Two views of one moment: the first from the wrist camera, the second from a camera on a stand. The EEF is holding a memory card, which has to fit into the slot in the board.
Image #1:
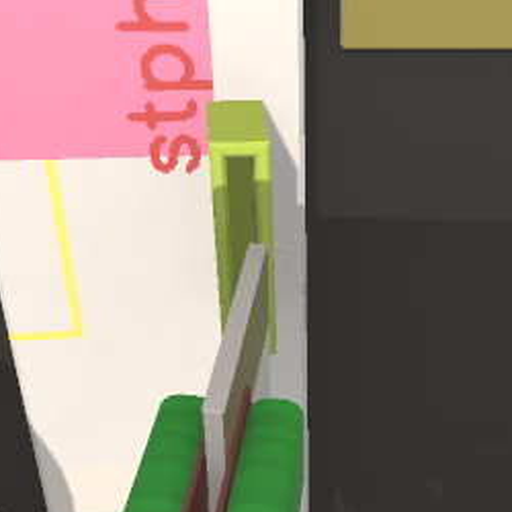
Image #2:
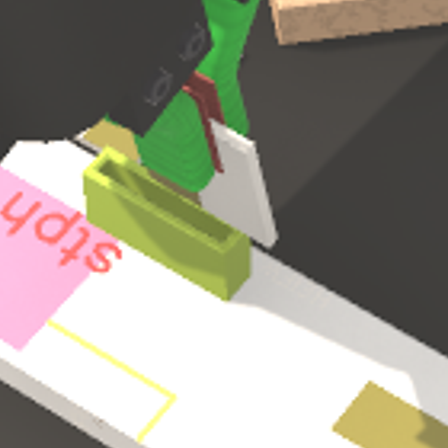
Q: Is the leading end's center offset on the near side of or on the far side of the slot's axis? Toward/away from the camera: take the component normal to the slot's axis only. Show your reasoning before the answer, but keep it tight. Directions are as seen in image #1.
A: Image #1: leading end at (260, 329), slot at (245, 258)
Image #2: leading end at (213, 208), slot at (165, 197)
Let g be the gap along the axis, d the offset away from image #1's camera, and s the offset to the right in image #1
s ≈ 0.9 mm
In image #1 it looks 8.8 mm out along the axis: 0.47 g + 0.88 d - 0.01 s = 8.8
In image #2 it looks -2.2 mm out along the axis: 0.6 g - 0.48 d + 0.64 s = -2.2
Solving: g = 2.4 mm, d = 8.7 mm
So: Far side

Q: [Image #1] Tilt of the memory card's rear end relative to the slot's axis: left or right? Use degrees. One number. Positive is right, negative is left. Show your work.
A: Leading end at (260, 329)
10 mm back along its center line: (249, 376)
If it were straight, that would be at (265, 376)
The difference has a component of 16.2 px left
At about 8.79 px/mm, that's 16.2 / 8.79 = 1.8 mm
Its rear end leans asin(1.8 / 10) = 10° that way, so its leading end points right
So: -10

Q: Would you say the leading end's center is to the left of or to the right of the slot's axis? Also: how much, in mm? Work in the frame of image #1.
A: Right, 0.9 mm

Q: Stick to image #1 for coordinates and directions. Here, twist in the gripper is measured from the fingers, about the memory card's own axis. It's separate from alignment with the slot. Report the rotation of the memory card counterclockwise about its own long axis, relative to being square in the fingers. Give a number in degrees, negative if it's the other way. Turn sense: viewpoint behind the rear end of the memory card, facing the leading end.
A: -1
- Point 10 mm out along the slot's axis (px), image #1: (249, 300)
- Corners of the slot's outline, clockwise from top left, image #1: (225, 159), (254, 158), (262, 345), (236, 346)
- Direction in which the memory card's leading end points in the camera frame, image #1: [0.02, -0.59, 0.81]
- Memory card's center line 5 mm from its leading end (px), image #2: (209, 193)
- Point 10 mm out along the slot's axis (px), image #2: (162, 160)
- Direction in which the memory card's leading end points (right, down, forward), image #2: [0.13, 0.53, 0.84]
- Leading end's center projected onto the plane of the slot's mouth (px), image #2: (213, 216)
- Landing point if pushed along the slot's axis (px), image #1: (259, 319)
